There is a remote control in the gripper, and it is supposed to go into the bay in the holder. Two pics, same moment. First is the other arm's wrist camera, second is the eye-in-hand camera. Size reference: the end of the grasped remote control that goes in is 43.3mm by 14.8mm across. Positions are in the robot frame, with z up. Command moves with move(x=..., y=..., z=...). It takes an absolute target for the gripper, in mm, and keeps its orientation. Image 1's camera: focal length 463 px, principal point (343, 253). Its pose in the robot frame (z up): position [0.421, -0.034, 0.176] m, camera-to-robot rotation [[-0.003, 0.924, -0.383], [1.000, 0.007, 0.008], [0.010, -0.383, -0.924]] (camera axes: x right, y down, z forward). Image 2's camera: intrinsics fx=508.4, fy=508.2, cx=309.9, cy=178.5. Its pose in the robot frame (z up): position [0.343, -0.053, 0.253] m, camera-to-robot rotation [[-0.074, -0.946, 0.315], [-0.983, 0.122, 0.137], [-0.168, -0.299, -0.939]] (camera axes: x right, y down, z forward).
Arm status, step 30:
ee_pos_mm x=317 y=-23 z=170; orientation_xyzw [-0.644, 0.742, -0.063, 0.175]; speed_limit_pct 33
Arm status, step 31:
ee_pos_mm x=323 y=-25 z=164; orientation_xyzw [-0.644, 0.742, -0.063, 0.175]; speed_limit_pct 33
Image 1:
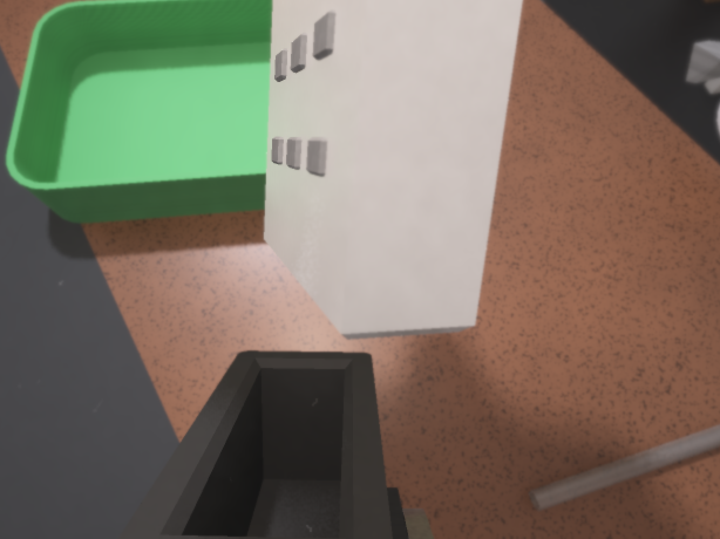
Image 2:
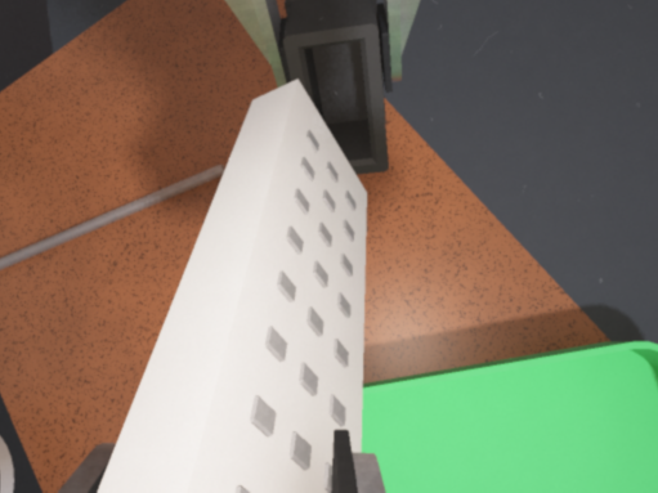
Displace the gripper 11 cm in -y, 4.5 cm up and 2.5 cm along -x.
move(x=298, y=-135, z=209)
